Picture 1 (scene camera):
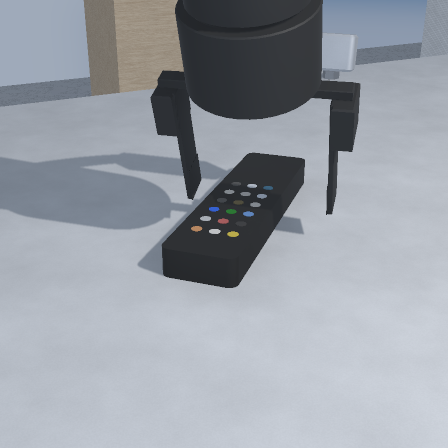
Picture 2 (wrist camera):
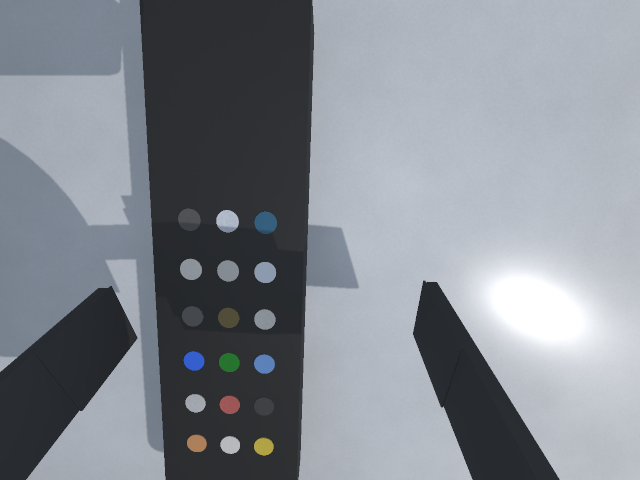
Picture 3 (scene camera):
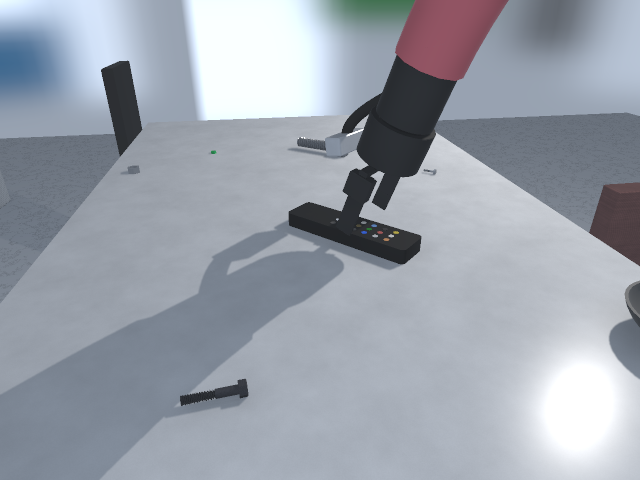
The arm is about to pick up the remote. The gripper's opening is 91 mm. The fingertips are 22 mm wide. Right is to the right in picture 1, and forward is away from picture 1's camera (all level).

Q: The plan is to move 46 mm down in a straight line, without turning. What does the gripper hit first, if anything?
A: The table
